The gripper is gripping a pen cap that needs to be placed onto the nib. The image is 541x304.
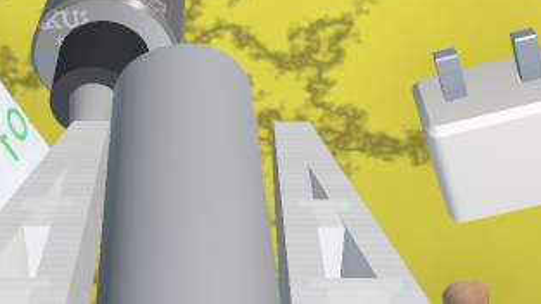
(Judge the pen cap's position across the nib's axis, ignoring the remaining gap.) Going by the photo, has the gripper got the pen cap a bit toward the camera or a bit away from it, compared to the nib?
A bit toward the camera, 8.1 mm.

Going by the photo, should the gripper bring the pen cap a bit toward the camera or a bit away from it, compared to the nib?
A bit away from the camera, 8.1 mm.

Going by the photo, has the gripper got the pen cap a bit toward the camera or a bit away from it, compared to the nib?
A bit toward the camera, 8.1 mm.

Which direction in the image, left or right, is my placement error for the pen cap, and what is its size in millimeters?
Right, 9.3 mm

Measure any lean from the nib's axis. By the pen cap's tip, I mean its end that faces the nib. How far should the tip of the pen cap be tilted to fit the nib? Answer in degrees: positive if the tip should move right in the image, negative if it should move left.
+5°

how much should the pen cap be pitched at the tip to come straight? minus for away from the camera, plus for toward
-3°

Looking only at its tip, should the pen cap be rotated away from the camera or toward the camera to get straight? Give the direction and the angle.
Away from the camera, 3°
